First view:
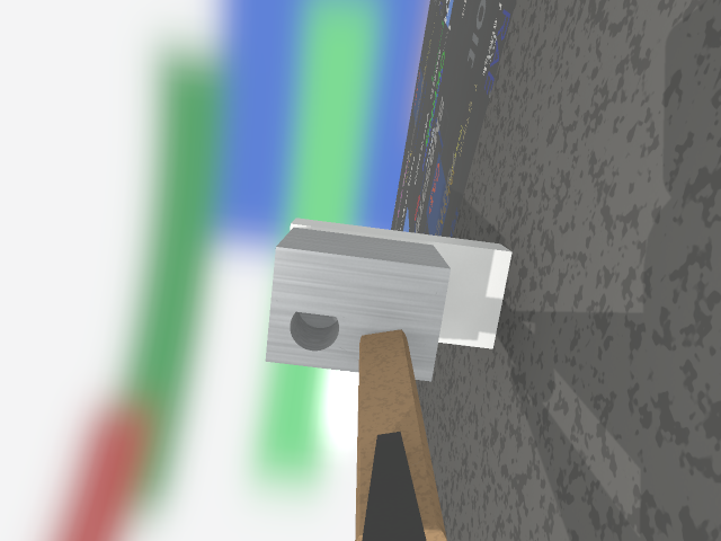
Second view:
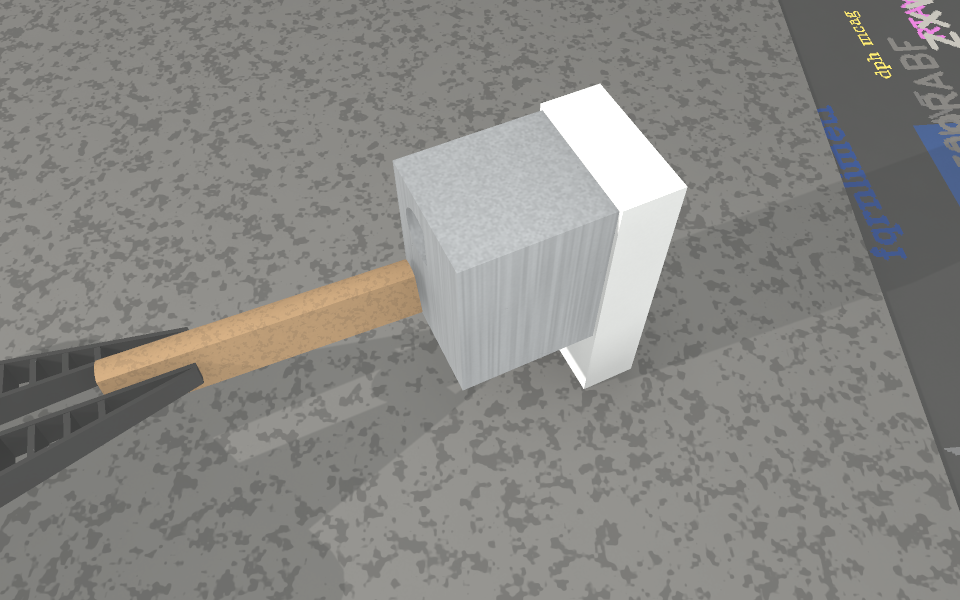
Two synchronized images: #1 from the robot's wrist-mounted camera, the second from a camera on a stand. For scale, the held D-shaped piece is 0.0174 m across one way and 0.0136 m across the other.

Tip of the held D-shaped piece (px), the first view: [383, 345]
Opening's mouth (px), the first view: [314, 327]
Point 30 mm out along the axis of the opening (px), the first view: [305, 360]
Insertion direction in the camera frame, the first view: [0.00, -0.23, 0.97]
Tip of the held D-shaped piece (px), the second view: [414, 285]
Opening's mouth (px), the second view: [418, 237]
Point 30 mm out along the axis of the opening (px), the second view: [317, 273]
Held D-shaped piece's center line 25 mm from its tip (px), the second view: [336, 311]
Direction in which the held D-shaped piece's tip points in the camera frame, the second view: [0.92, -0.32, 0.21]
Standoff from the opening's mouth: 2.3 mm
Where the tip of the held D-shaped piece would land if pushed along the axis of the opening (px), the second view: [420, 283]
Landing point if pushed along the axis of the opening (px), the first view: [383, 342]
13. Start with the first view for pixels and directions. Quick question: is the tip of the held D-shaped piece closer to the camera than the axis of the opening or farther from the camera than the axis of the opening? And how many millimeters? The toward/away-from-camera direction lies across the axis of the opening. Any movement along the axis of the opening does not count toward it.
3.7 mm farther
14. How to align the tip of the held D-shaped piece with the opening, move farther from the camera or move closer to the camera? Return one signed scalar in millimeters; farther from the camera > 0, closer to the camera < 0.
-3.7
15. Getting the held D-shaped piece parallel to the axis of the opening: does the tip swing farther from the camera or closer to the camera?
Farther
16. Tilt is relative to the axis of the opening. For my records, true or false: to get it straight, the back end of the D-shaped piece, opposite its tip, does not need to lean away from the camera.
True
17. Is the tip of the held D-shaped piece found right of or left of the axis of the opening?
Right
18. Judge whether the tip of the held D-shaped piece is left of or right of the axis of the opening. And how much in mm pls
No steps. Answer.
25.2 mm right
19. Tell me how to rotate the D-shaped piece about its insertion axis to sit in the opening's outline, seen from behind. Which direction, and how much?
Clockwise, 17 degrees
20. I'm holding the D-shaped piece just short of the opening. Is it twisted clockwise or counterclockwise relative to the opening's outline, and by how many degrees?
Counterclockwise, 17 degrees.
